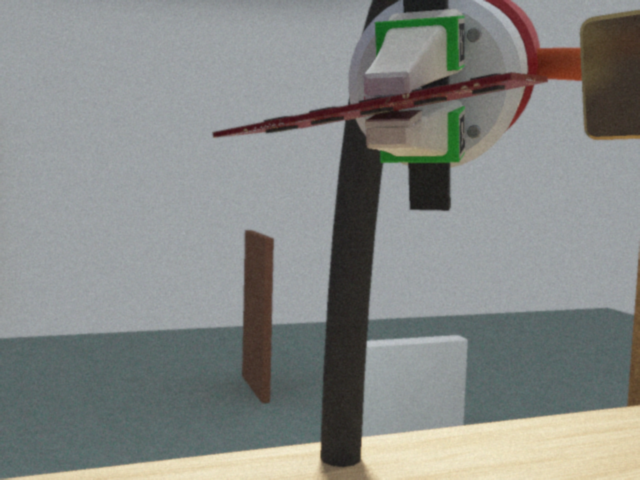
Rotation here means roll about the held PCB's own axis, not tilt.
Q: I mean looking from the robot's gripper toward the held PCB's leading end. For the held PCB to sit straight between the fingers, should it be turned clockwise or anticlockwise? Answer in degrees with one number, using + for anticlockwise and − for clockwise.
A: 9
